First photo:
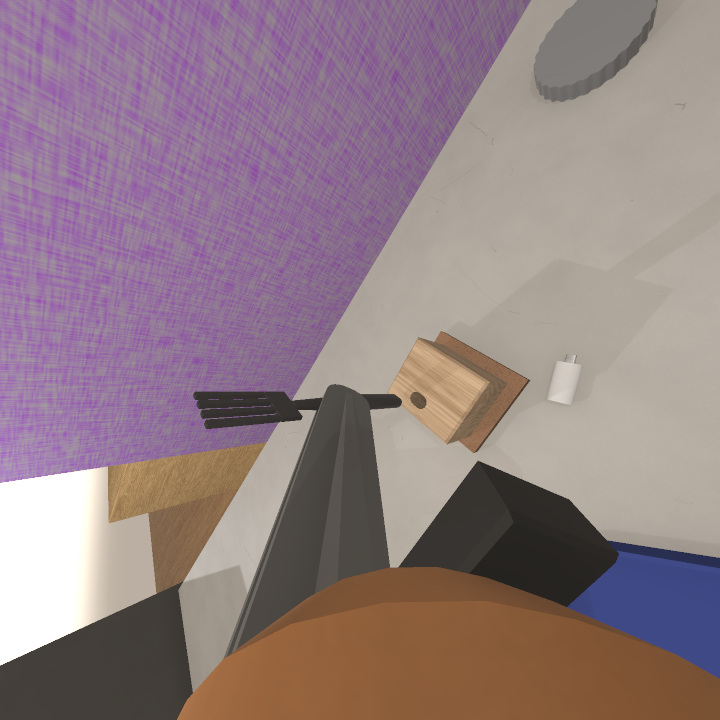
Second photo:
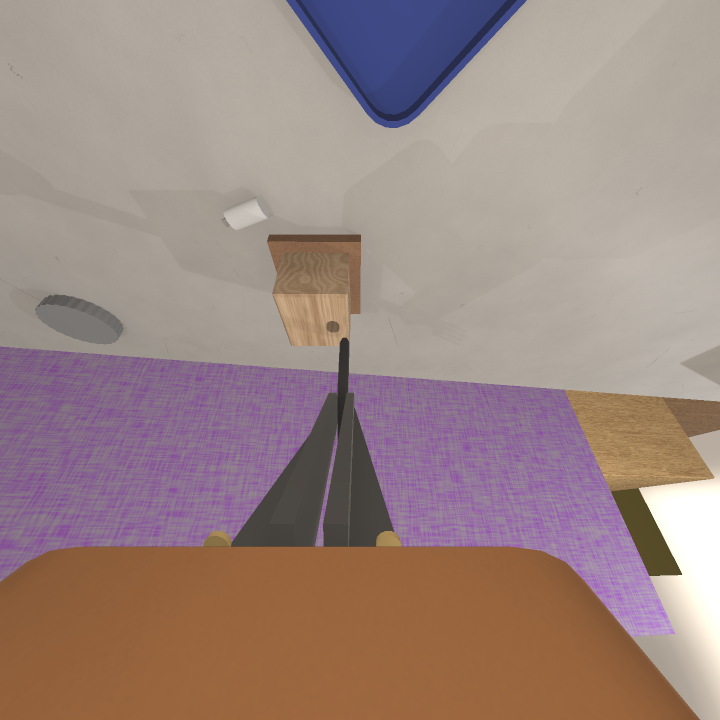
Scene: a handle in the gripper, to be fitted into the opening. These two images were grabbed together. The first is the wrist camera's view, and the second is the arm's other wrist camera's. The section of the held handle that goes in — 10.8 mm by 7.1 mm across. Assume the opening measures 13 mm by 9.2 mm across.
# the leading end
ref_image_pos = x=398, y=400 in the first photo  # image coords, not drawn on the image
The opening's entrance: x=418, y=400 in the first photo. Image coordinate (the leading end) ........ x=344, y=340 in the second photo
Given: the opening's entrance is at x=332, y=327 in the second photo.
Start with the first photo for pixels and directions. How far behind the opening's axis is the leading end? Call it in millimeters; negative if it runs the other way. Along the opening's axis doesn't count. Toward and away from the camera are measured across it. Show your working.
The first photo: leading end at x=398, y=400, opening at x=418, y=400
The second photo: leading end at x=344, y=340, opening at x=332, y=327
Let g be the gap along the axis, d the offset away from the first photo's camera, and s the offset downward in the first photo
s ≈ -0.4 mm
In the first photo it looks 13.5 mm out along the axis: 0.49 g + 0.87 d = 13.5
In the second photo it looks 8.9 mm out along the axis: 0.77 g + 0.44 d - 0.46 s = 8.9
Solving: g = 3.6 mm, d = 13.5 mm
Final answer: 13.5
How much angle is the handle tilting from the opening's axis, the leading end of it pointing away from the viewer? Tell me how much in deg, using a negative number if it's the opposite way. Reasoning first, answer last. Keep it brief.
Leading end at x=398, y=400
50 mm back along its center line: x=348, y=402
If it were straight, that would be at x=348, y=402
The difference has a component of 0.0 px away from the viewer
At about 1.29 px/mm, that's 0.0 / 1.29 = 0.0 mm
Its back end leans asin(0.0 / 50) = 0° that way
Final answer: 0
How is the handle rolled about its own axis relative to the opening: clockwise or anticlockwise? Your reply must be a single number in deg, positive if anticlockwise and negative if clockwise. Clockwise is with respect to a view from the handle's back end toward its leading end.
0
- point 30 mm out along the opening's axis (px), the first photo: x=392, y=401
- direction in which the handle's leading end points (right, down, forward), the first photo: [0.66, 0.09, 0.74]
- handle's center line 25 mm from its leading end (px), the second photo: x=343, y=368
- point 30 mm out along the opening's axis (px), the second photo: x=330, y=362
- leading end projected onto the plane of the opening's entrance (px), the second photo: x=344, y=336
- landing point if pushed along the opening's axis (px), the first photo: x=401, y=400
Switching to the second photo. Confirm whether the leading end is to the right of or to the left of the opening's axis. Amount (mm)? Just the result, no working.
right, 9.2 mm
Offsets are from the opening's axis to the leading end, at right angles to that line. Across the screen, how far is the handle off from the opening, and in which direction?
9.2 mm to the right
